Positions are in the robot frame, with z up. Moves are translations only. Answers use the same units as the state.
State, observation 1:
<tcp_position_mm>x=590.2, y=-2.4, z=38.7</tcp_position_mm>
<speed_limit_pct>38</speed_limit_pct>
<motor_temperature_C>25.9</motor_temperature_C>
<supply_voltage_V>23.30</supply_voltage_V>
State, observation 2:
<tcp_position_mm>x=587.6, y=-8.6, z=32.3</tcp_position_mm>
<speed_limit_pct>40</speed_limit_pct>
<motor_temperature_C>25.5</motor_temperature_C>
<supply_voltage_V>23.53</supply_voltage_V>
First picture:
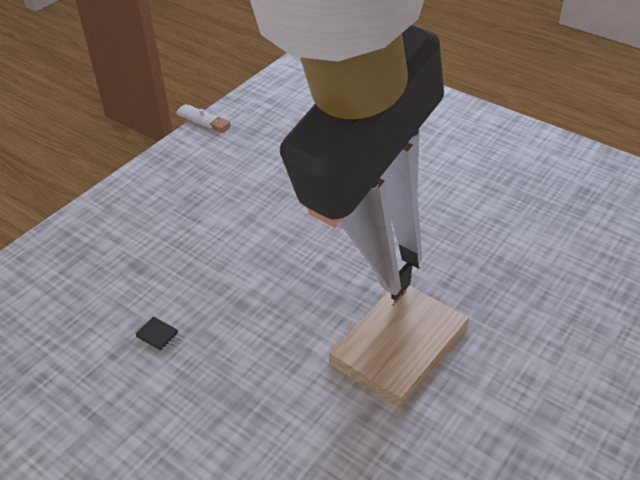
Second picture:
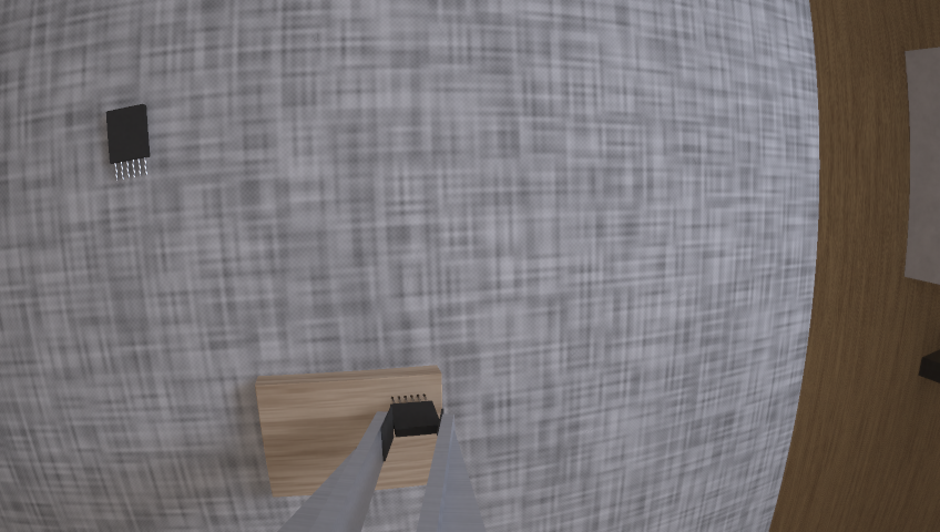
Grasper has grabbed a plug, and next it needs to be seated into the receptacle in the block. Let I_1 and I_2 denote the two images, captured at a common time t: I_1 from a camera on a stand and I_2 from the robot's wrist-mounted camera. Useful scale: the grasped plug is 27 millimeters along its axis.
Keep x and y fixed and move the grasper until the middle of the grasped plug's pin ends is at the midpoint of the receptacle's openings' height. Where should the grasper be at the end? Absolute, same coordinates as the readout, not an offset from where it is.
x=587.6, y=-8.6, z=31.9
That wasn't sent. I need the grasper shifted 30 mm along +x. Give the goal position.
x=617.6, y=-8.6, z=32.3
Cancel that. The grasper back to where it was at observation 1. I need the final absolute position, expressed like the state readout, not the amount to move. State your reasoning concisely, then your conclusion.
Now at x=587.6, y=-8.6, z=32.3
Move by x=2.6, y=6.2, z=6.4
x: 587.6 + 2.6 = 590.2
y: -8.6 + 6.2 = -2.4
z: 32.3 + 6.4 = 38.7
=> x=590.2, y=-2.4, z=38.7
